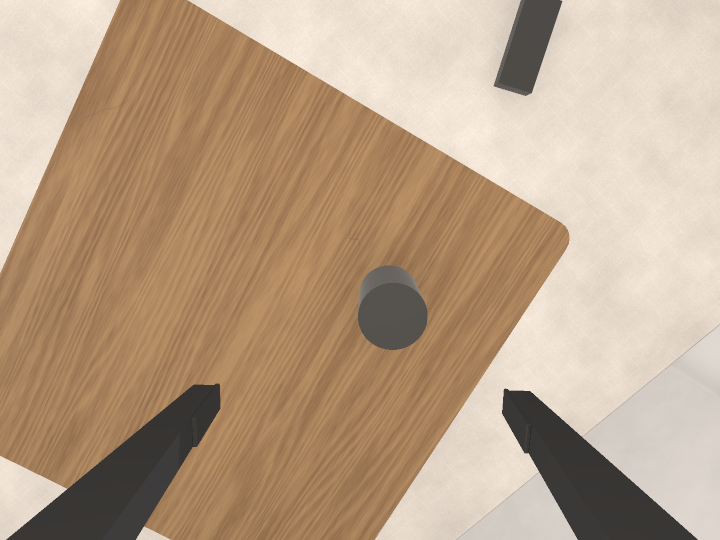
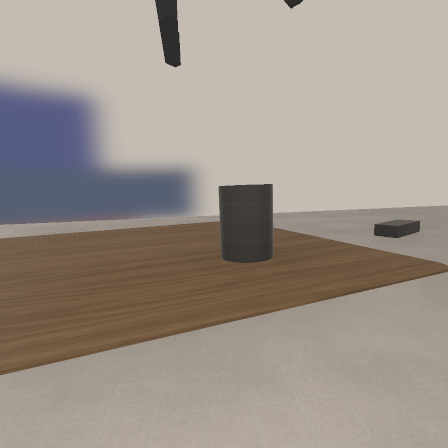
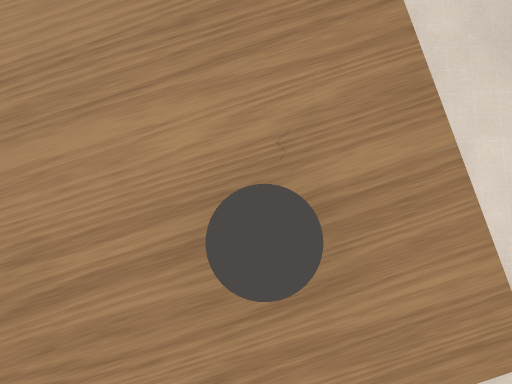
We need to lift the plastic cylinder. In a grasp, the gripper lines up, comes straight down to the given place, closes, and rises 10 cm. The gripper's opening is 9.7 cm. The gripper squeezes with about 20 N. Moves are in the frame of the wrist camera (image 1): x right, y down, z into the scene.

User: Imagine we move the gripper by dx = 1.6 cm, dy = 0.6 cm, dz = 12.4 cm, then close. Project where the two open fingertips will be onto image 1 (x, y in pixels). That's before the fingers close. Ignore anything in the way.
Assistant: (305, 353) and (469, 356)

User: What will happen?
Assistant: The fingers miss it, and close on air.

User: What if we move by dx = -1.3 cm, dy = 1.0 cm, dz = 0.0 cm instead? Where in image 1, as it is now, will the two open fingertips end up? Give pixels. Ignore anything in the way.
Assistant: (181, 424) and (464, 429)

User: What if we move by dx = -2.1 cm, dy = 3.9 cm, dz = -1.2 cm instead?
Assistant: (145, 526) and (448, 532)

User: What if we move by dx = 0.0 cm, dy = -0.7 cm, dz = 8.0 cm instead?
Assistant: (264, 342) and (457, 345)

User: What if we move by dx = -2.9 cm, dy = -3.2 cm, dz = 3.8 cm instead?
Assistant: (177, 296) and (408, 300)
